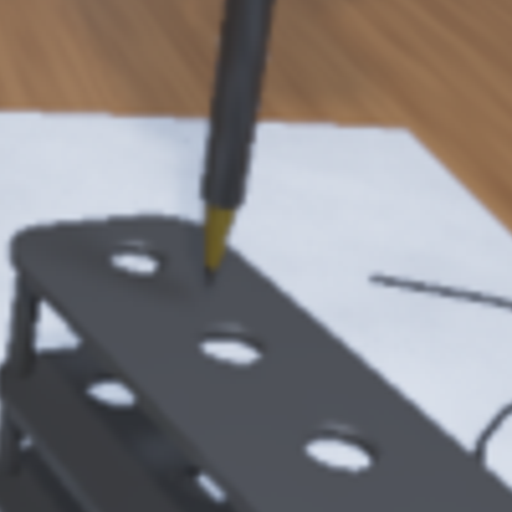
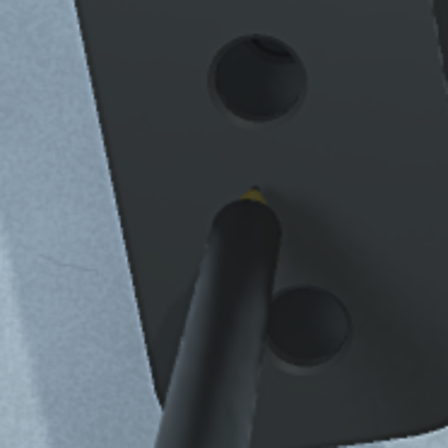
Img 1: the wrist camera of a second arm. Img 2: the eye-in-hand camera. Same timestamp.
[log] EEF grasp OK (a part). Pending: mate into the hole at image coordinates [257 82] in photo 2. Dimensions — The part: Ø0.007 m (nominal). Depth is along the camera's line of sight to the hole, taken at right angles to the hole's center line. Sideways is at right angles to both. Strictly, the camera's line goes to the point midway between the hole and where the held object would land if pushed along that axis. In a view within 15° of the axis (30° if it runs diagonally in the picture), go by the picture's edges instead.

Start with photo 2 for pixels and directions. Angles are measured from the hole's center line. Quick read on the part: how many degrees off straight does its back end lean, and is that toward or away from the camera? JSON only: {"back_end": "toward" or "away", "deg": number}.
{"back_end": "toward", "deg": 5}

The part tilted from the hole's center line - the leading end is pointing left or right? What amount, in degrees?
left, 2°

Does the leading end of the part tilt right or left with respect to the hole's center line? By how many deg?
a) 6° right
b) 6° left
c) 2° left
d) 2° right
c

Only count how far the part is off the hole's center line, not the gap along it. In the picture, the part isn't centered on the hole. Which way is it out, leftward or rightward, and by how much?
Rightward, 3.7 mm

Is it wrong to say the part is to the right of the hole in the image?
No

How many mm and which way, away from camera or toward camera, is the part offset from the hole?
10.0 mm away from the camera.

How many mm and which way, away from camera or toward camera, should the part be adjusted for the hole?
10.0 mm toward the camera.
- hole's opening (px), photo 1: (231, 341)
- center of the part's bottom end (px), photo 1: (209, 286)
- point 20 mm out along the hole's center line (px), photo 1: (255, 217)
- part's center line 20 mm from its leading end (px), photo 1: (226, 167)
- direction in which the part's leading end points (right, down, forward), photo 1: [-0.07, 0.83, 0.56]
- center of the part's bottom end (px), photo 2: (255, 188)
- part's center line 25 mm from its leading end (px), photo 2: (239, 265)
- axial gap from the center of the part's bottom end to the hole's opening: 3.5 mm
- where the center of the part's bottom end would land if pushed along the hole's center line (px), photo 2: (259, 177)
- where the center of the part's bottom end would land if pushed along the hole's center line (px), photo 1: (205, 306)

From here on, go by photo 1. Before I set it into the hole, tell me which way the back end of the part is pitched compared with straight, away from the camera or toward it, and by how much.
Toward the camera by 5°

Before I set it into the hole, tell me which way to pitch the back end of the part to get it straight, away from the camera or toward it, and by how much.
Away from the camera by 5°

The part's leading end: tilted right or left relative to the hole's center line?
right
